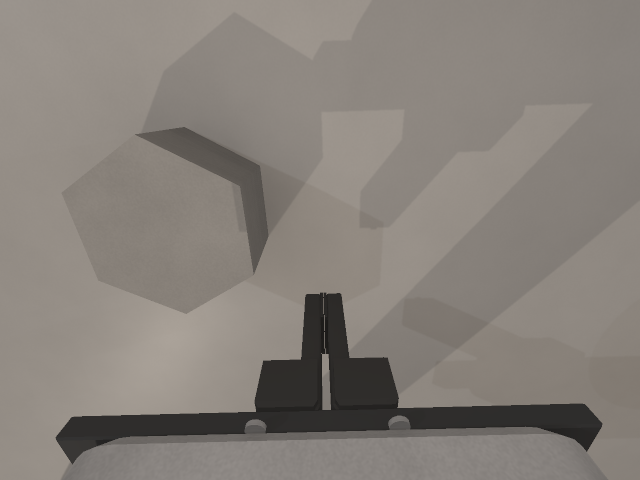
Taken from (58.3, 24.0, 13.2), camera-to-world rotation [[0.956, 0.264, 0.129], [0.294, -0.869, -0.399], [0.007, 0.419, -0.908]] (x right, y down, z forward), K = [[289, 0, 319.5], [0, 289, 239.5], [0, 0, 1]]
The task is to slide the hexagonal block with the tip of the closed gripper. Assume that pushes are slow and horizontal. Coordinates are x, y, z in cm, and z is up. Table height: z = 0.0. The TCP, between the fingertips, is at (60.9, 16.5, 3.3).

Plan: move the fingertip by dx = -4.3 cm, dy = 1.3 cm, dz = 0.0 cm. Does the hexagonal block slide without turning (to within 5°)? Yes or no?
Yes

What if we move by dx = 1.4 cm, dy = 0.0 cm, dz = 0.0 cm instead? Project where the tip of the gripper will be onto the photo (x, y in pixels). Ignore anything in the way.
(354, 317)

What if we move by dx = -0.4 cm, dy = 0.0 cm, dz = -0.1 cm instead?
(315, 306)

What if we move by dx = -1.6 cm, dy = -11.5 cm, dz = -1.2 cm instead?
(242, 436)

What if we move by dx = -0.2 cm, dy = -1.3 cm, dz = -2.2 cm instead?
(311, 301)

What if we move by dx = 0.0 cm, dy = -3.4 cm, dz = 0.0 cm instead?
(302, 365)
